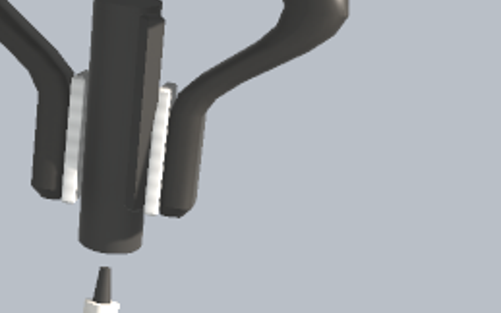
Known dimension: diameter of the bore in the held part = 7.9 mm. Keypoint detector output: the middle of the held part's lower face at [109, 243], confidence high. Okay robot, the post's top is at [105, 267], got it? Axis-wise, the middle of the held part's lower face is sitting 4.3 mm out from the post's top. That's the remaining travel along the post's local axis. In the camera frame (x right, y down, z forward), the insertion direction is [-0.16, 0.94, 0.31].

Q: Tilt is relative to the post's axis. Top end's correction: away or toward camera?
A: away

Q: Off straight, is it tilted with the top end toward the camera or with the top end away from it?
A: Top toward

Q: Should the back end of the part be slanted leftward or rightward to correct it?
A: It should be slanted rightward.

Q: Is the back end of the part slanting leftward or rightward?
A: It slants leftward.

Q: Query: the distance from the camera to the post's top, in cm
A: 29.8 cm

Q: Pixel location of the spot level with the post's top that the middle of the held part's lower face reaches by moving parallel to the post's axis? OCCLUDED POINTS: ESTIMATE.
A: [107, 266]

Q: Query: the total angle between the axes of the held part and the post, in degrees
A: 12
